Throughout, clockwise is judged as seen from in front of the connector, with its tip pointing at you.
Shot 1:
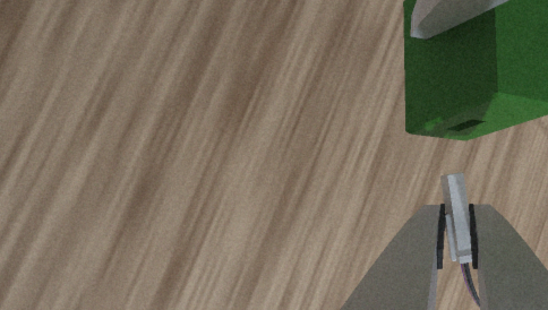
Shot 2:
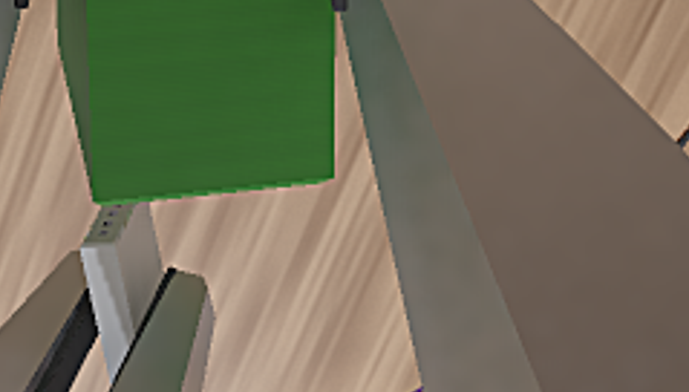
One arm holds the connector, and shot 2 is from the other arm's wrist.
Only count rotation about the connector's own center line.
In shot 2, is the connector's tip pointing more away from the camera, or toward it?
Toward
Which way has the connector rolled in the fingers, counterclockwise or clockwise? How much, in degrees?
11.1° counterclockwise
